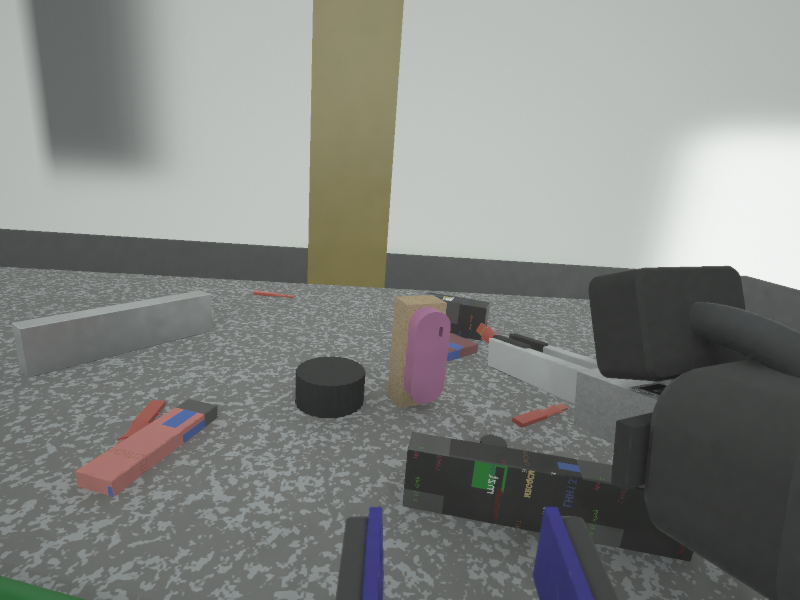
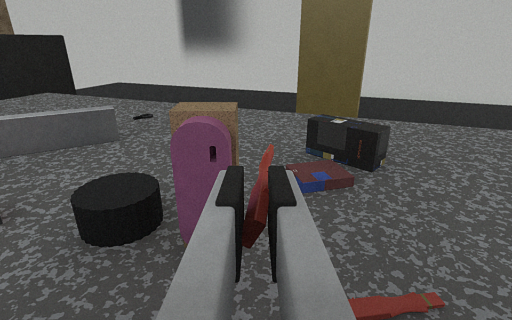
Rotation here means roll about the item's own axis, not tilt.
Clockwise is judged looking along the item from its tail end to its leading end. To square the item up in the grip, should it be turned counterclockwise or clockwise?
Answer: counterclockwise
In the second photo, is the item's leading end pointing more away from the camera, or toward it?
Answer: away
